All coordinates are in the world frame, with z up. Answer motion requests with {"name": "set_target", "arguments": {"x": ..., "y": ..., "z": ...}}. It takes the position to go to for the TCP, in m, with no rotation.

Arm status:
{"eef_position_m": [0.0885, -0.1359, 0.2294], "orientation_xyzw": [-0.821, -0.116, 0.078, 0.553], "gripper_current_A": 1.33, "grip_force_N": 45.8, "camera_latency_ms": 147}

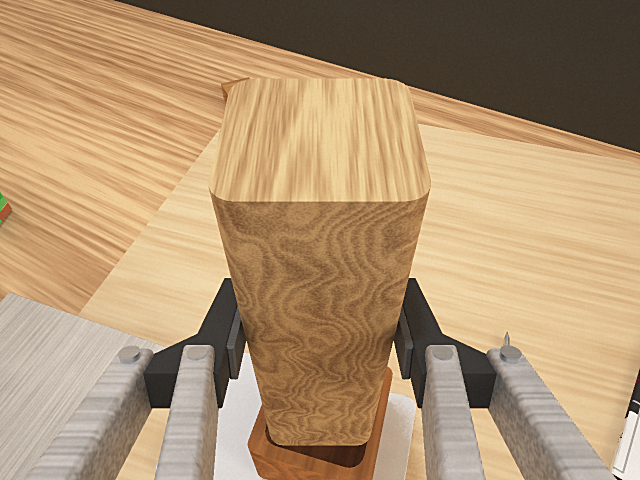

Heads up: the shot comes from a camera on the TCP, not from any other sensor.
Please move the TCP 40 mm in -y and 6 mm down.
{"name": "set_target", "arguments": {"x": 0.0885, "y": -0.1759, "z": 0.2234}}
